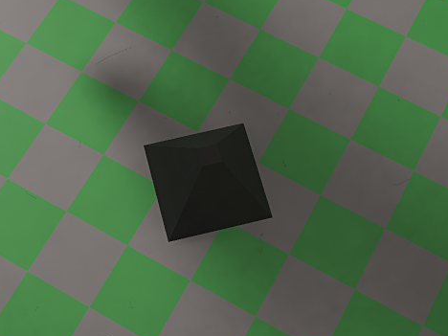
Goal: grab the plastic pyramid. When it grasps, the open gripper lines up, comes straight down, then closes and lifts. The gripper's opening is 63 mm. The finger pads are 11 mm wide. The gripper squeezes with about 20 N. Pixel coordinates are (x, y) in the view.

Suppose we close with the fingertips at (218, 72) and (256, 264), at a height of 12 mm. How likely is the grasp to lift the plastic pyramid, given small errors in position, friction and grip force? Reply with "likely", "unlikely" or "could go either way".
could go either way
